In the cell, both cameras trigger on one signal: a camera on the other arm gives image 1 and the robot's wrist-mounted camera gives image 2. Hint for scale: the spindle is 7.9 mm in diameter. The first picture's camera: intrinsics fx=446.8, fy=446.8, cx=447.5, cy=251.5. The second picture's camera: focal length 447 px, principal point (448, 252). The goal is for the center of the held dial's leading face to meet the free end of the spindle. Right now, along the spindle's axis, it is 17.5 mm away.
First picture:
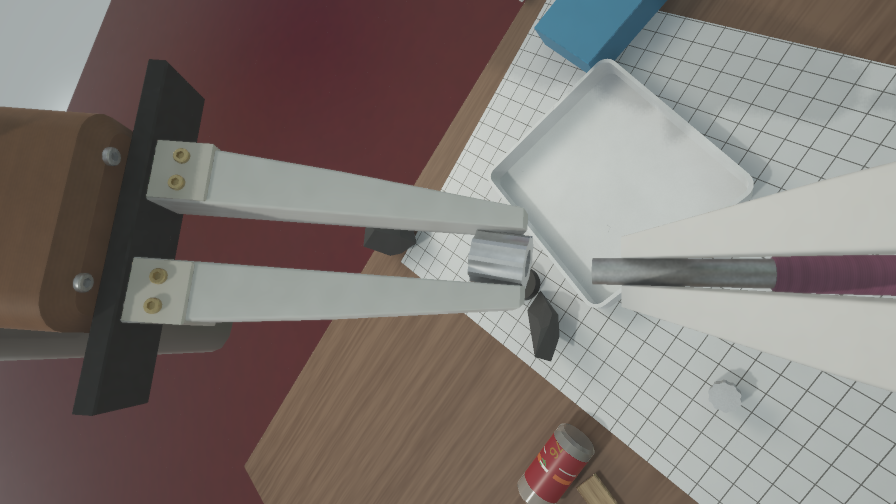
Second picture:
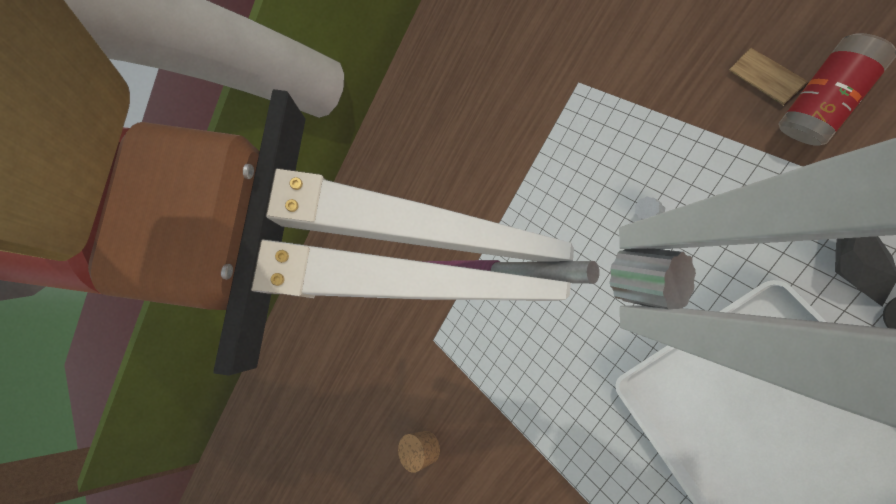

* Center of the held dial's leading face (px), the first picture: (527, 263)
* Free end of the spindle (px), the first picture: (592, 271)
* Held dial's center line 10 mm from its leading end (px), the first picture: (494, 258)
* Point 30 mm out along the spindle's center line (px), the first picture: (495, 269)
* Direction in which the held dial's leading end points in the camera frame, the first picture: [0.94, 0.15, -0.32]
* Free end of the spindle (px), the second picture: (593, 272)
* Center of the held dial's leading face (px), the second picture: (626, 273)
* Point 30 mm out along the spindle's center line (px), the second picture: (685, 272)
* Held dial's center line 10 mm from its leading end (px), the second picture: (658, 278)
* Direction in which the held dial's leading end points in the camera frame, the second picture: [-0.57, -0.10, 0.82]
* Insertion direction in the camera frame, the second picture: [-0.64, 0.03, 0.76]
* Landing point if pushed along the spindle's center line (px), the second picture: (575, 273)
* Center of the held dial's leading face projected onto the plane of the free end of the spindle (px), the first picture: (590, 263)

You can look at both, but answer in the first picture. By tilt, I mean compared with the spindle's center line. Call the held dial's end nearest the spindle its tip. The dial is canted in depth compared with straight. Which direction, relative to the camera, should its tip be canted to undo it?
Toward the camera

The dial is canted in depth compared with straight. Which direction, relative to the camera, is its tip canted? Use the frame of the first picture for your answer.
Away from the camera

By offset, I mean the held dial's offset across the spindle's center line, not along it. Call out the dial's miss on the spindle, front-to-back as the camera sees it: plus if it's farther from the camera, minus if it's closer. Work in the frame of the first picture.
-10.0 mm

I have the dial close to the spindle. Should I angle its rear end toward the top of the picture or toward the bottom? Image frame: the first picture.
Bottom

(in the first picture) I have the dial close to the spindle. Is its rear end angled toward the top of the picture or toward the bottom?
Top

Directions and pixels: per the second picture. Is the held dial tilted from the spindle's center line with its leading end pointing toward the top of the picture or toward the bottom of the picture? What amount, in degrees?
Up, 7.8°

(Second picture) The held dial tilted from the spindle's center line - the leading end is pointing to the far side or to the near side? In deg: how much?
Far side, 4.9°

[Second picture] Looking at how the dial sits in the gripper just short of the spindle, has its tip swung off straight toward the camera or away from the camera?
Its tip has swung 4.9° away from the camera.
